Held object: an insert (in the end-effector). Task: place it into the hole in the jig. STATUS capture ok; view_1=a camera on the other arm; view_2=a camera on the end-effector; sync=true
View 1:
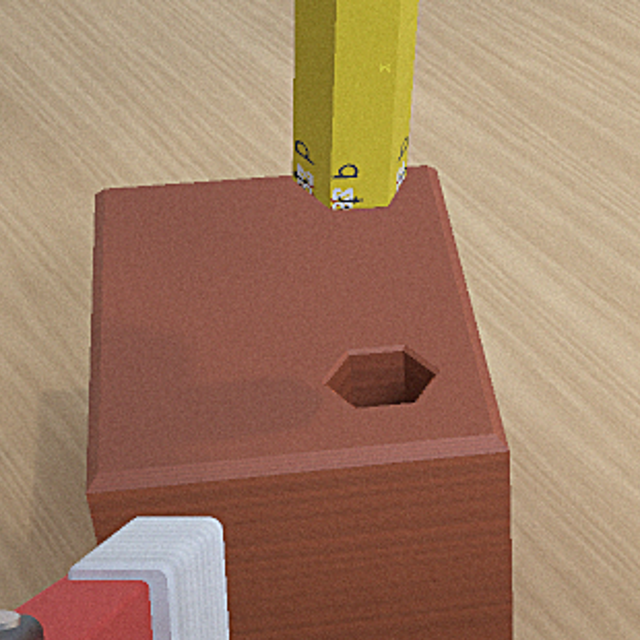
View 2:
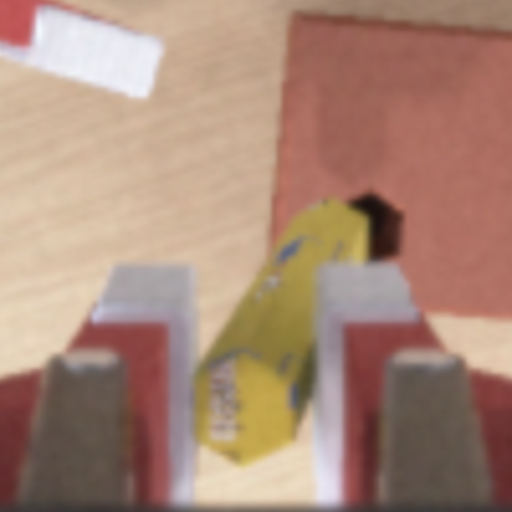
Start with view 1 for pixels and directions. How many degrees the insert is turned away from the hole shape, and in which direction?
5° counterclockwise
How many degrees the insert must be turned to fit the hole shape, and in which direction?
5° clockwise
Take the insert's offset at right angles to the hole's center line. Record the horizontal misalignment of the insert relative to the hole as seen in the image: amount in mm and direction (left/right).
2 mm left
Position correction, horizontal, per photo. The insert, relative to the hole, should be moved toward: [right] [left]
Right
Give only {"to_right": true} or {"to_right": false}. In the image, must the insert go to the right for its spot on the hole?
{"to_right": true}
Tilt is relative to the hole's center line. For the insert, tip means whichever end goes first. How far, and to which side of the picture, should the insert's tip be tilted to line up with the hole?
6° to the right
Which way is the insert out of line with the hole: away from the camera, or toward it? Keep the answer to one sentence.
It is out of line toward the camera.
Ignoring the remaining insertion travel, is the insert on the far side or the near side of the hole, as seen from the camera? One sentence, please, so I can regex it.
It is on the near side.
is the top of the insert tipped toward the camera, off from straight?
yes
